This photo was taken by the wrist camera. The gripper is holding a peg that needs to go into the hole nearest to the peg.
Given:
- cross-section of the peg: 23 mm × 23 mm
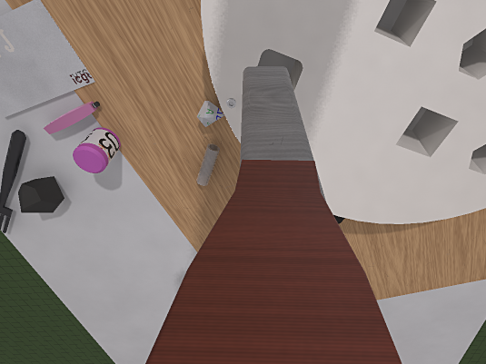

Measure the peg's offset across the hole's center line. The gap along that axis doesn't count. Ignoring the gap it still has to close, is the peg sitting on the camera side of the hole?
Yes

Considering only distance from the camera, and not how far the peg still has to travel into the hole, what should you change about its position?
Move it farther from the camera

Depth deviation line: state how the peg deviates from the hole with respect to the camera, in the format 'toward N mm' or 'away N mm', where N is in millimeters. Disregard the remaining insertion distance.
toward 2 mm

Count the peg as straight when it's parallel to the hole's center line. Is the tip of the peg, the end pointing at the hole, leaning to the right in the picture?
No

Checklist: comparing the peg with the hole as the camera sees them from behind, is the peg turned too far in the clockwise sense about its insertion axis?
No

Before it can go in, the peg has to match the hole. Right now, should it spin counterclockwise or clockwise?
clockwise

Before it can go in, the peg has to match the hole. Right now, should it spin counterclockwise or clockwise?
clockwise

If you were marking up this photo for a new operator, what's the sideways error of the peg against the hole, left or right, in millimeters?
Left, 6 mm
